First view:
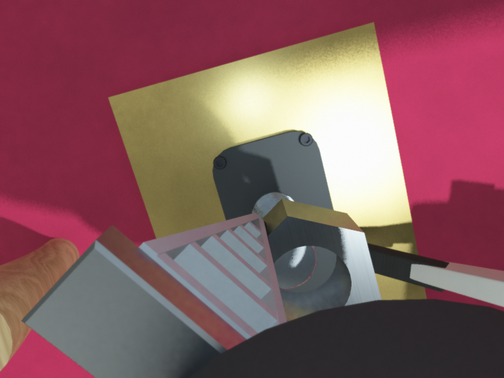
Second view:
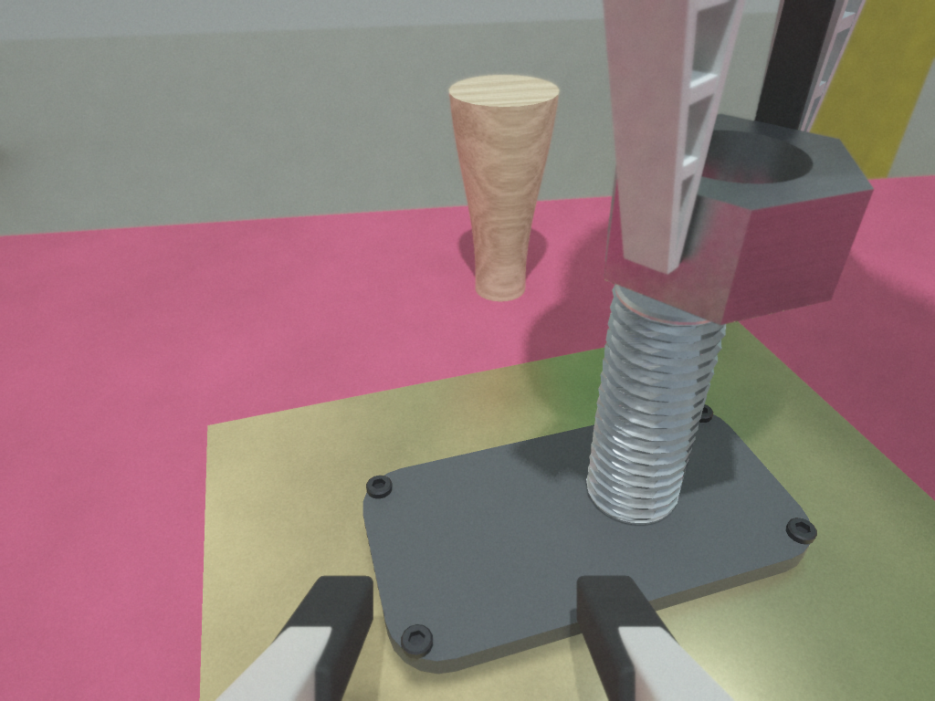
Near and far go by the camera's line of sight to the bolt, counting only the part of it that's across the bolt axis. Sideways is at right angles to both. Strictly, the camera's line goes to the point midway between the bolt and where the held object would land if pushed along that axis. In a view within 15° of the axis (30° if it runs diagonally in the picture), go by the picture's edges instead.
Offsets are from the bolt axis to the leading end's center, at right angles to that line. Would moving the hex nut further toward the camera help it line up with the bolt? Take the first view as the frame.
No

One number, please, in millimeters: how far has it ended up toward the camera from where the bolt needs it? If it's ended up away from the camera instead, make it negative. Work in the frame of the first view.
+2.9 mm

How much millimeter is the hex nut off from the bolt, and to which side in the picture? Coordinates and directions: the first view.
5.0 mm to the right
